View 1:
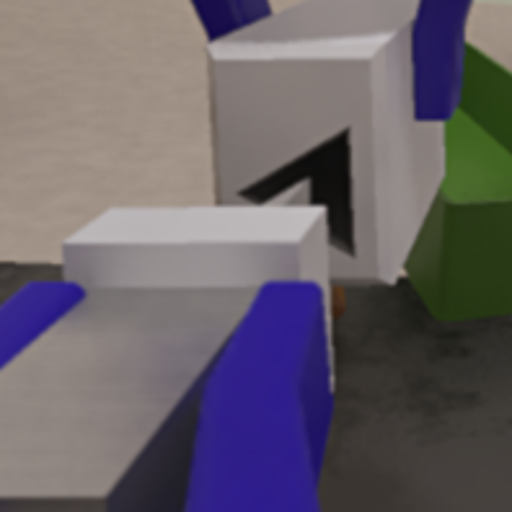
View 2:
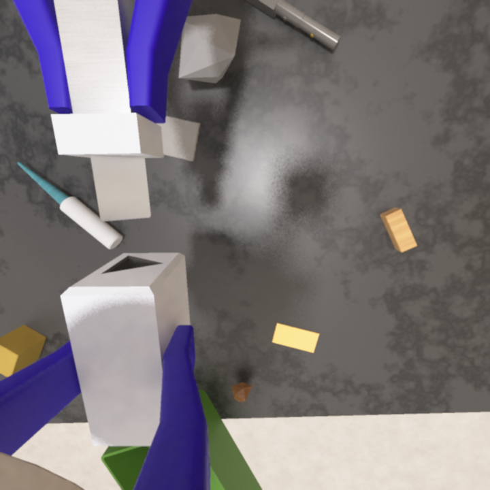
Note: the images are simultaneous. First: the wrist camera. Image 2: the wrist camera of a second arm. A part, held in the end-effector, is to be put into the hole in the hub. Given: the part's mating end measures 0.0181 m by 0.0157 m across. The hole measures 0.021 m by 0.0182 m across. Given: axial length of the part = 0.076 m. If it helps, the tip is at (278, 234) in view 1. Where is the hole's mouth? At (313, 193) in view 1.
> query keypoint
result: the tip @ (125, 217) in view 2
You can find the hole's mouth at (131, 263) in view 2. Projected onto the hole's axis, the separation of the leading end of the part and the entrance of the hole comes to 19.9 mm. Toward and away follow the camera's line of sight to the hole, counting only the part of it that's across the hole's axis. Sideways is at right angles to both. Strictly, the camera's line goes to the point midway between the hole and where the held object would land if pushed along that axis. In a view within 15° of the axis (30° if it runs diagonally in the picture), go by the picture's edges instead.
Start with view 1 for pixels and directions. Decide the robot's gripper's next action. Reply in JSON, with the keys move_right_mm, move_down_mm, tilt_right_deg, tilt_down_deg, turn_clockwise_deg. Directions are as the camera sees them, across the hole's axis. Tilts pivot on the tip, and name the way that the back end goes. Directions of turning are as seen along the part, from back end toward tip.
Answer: {"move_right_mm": 0.0, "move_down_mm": 0.0, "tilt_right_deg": 0, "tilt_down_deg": 0, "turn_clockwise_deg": 0}
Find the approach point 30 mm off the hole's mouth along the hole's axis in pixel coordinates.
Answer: (257, 259)
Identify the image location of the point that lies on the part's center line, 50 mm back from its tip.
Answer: (132, 406)
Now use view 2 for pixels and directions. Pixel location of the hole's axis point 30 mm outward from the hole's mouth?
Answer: (122, 192)
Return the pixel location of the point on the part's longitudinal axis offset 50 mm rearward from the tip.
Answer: (107, 79)
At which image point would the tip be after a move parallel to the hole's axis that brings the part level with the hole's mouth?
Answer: (131, 263)
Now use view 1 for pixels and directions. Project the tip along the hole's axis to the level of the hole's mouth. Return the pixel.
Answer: (313, 193)
